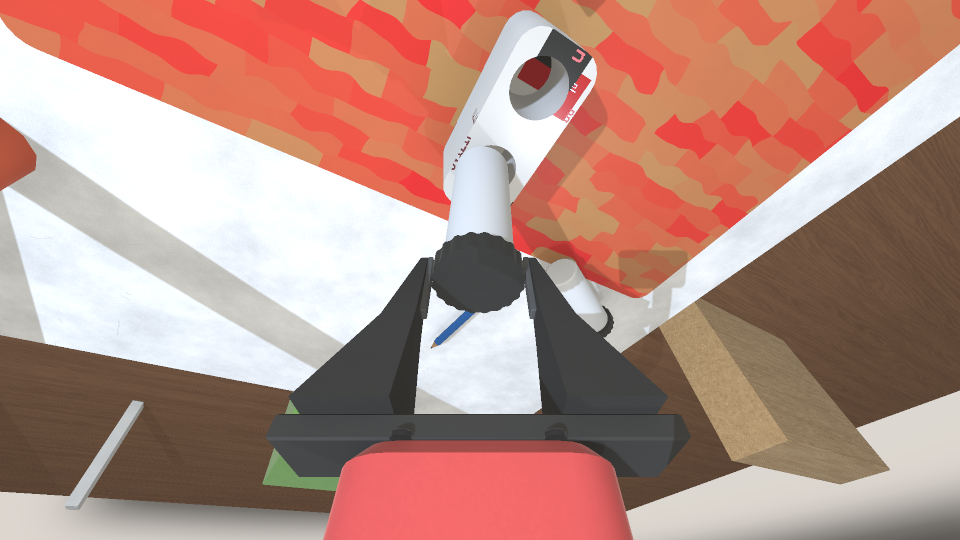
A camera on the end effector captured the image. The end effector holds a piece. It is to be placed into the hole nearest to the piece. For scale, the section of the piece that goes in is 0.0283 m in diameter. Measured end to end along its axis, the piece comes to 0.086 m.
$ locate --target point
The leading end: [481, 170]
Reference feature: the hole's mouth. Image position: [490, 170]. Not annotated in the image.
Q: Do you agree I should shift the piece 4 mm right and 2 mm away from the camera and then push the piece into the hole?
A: Not yet. Swing the piece's tail end 5.4° right, pivoting on its leading end. Then make that move, and guide it straight in.
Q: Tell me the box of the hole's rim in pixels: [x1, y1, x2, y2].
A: [464, 145, 516, 193]
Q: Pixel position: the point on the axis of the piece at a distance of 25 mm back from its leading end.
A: [481, 194]
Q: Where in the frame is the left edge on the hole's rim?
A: [464, 175]
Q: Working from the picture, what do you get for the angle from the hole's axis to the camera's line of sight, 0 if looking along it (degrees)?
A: 28.5
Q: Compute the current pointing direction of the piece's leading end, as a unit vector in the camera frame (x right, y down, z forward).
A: [0.02, -0.69, 0.73]
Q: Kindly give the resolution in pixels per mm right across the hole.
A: 1.8
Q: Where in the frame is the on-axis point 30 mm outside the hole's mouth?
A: [495, 199]
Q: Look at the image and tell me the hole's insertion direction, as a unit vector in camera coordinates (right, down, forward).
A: [-0.07, -0.68, 0.73]
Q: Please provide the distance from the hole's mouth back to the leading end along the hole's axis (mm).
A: 3
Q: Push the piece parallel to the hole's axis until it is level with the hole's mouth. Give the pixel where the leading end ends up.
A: [481, 167]
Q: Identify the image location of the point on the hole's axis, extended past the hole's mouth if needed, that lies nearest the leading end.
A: [490, 172]
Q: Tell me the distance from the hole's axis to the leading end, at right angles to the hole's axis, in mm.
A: 5
